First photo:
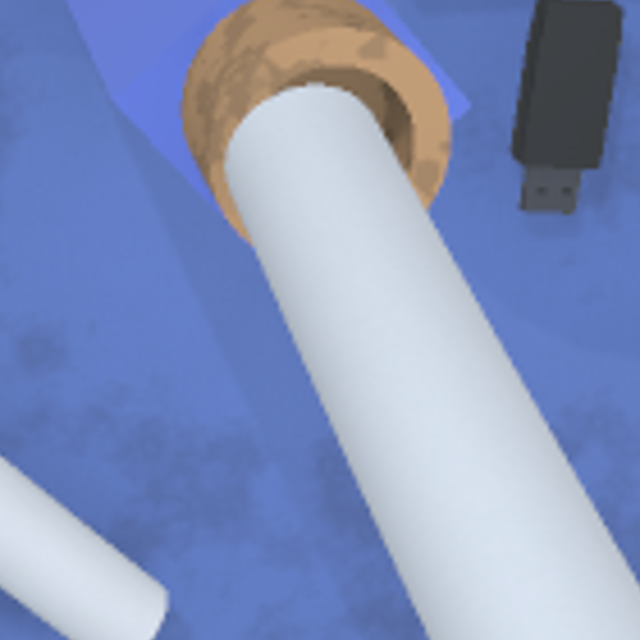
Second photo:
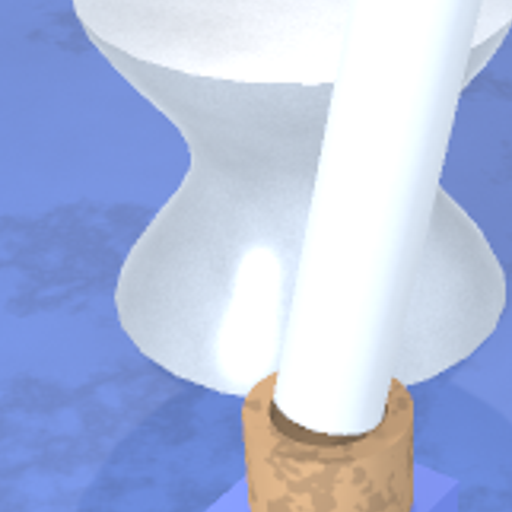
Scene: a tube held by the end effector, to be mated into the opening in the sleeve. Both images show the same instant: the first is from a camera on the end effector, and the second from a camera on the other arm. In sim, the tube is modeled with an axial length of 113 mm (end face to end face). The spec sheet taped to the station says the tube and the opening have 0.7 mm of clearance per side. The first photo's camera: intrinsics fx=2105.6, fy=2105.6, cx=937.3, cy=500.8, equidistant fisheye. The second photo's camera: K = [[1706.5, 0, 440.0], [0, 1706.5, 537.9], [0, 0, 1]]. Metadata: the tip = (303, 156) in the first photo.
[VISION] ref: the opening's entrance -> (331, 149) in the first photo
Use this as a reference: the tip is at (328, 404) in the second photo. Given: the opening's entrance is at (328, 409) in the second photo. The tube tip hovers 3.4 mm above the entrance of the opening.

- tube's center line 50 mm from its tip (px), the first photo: (493, 536)
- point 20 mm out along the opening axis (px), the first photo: (389, 225)
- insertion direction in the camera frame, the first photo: [-0.48, -0.44, 0.76]
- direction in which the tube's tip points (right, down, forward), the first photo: [-0.47, -0.63, 0.62]
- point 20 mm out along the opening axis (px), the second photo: (323, 276)
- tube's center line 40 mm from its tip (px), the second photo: (394, 101)
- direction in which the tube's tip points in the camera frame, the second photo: [-0.22, 0.80, 0.56]
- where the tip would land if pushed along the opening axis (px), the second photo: (329, 425)
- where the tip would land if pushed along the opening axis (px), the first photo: (294, 144)
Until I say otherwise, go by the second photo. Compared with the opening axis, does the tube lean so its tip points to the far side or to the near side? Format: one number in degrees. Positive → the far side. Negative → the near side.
-6
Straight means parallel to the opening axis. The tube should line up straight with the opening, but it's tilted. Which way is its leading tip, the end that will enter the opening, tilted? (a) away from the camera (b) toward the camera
b
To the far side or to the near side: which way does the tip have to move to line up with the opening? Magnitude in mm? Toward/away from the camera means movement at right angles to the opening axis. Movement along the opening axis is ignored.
far side, 3 mm
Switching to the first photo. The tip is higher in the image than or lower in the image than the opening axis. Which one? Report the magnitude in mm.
higher, 1 mm
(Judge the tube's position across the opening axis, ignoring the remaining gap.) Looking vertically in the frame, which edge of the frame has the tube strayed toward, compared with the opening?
The top edge
